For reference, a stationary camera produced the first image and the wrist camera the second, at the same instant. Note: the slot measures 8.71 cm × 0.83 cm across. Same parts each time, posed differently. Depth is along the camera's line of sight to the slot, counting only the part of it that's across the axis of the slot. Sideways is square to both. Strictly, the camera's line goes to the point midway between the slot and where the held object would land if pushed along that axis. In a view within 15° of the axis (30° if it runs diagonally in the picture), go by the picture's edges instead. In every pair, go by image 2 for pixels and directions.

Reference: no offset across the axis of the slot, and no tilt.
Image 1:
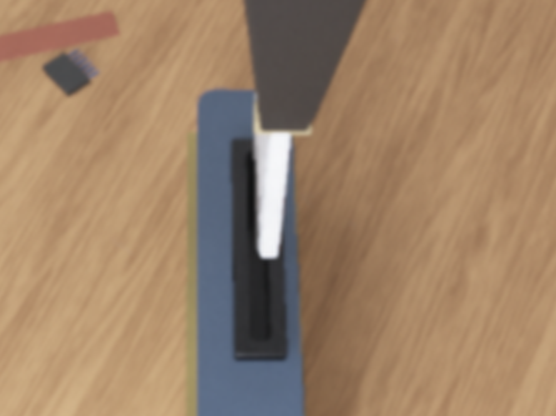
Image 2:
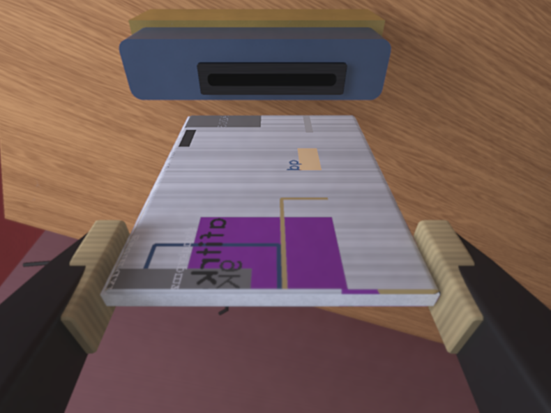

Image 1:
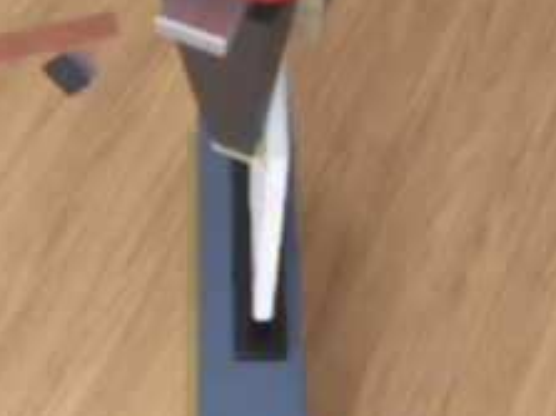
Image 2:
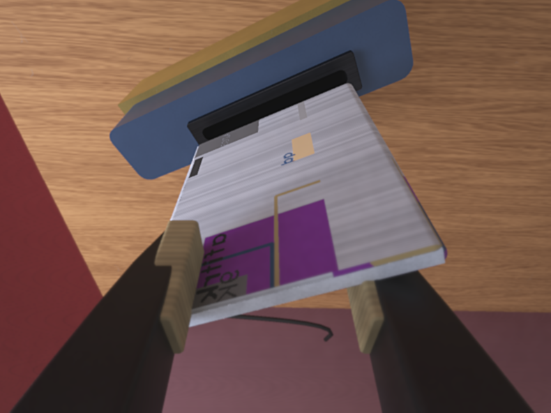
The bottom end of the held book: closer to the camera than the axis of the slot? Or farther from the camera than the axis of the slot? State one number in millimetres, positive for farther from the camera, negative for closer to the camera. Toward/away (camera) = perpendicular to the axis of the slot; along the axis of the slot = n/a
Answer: 0
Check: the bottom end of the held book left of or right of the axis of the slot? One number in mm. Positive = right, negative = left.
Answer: 0
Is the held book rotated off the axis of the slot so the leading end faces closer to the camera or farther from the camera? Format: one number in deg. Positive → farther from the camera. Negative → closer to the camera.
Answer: 0
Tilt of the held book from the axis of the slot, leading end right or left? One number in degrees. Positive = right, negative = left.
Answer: 0
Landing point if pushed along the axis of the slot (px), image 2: (271, 107)
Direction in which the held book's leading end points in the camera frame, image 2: [0.00, -0.63, 0.78]

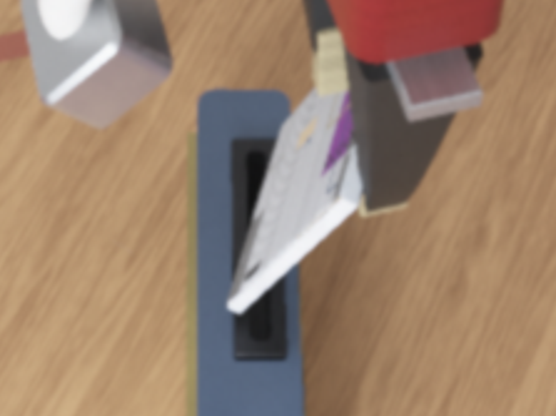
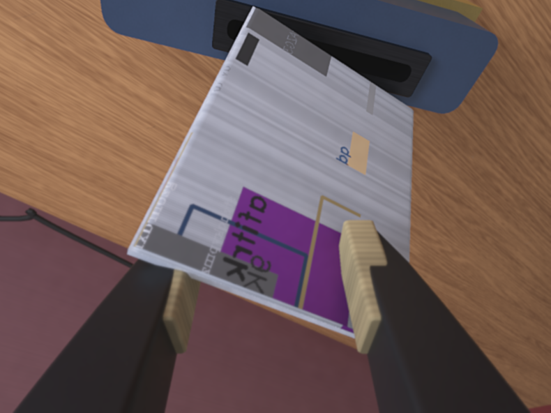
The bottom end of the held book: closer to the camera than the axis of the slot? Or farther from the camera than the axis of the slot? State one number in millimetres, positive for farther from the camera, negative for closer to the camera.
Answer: 5
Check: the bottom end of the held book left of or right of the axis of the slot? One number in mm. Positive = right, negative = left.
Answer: 5
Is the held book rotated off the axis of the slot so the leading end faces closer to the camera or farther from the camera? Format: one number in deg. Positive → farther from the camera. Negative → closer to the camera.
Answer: -11
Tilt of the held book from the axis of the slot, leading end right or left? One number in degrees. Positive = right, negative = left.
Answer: 16
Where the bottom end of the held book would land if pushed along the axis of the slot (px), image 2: (335, 60)
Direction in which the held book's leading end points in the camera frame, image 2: [0.24, -0.83, 0.50]

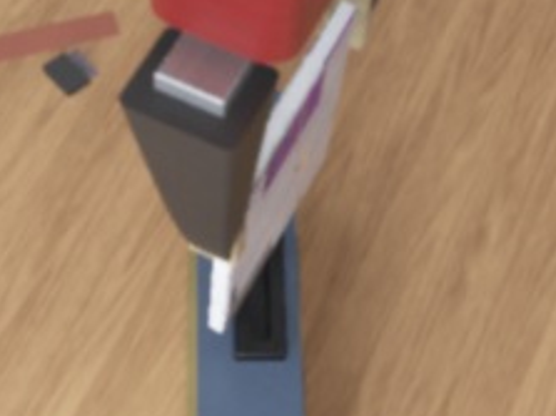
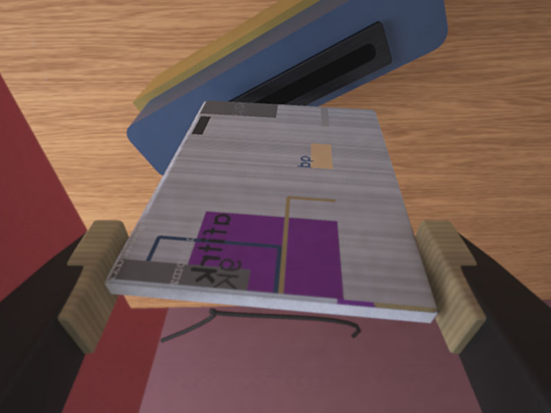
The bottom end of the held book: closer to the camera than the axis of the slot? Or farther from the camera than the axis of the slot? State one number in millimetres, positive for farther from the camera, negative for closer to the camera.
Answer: 5
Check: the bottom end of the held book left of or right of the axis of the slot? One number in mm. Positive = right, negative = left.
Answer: -4
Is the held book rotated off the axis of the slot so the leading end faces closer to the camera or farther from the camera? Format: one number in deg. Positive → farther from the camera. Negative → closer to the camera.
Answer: -3
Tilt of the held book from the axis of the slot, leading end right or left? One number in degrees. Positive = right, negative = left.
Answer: 6
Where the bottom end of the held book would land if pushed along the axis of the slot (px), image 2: (287, 101)
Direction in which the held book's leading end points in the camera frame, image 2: [0.09, -0.68, 0.73]
